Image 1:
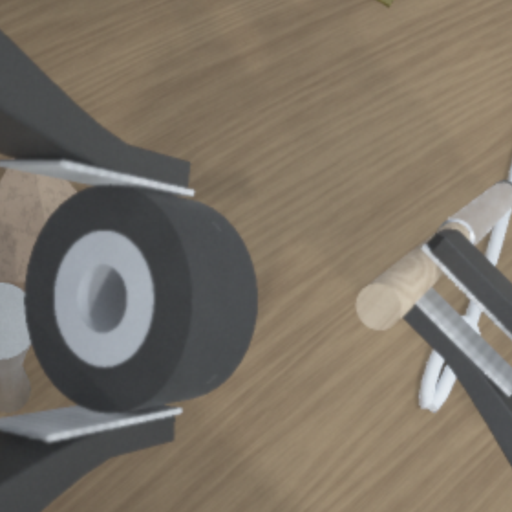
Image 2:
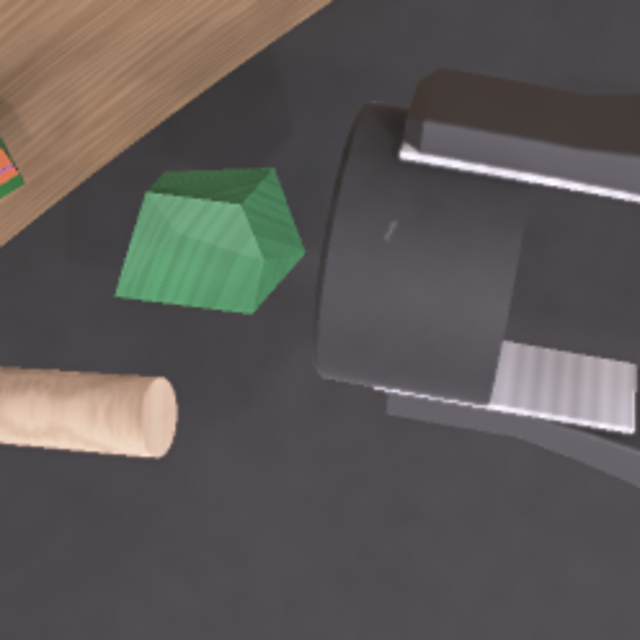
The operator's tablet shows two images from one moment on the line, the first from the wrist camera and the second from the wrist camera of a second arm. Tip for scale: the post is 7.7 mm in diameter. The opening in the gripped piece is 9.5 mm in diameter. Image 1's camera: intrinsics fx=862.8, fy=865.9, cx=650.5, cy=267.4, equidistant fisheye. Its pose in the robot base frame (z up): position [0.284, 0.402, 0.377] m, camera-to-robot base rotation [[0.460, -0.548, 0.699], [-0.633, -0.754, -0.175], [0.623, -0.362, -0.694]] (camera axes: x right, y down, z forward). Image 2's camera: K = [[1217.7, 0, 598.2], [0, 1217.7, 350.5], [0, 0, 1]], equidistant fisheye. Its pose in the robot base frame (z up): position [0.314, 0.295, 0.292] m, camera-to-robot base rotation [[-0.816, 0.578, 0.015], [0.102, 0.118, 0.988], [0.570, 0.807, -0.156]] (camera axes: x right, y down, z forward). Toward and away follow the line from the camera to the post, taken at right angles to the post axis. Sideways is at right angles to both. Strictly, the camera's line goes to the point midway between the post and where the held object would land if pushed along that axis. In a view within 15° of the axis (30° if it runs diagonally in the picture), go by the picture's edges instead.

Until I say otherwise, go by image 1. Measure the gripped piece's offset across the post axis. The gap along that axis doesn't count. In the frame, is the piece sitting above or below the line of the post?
Above
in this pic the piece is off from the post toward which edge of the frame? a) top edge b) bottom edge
a
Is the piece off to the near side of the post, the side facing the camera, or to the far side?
far
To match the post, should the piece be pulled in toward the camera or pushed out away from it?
Pulled in
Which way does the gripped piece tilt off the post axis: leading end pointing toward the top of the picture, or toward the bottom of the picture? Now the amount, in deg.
Down, 13.9°
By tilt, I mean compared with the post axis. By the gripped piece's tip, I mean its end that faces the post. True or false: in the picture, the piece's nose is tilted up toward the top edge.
False
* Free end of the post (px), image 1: (378, 307)
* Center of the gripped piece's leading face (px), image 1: (176, 299)
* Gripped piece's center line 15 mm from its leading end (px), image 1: (121, 298)
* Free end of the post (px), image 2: (159, 417)
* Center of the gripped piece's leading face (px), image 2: (341, 237)
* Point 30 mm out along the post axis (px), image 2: (462, 438)
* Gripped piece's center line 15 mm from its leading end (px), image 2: (471, 261)
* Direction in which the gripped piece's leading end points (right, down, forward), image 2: [-0.98, -0.17, -0.11]
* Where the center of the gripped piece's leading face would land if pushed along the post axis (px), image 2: (265, 236)
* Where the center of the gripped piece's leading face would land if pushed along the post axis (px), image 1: (202, 286)
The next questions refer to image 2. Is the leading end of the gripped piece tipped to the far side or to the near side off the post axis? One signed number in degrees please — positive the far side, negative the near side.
-12.3
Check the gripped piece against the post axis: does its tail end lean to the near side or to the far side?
Far side
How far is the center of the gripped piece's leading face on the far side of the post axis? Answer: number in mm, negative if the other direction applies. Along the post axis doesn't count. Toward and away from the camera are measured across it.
25.4
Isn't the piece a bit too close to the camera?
No
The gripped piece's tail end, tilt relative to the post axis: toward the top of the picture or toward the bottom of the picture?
Down
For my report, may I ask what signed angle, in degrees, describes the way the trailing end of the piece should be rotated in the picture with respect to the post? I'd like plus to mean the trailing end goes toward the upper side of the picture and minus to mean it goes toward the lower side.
+7.5°
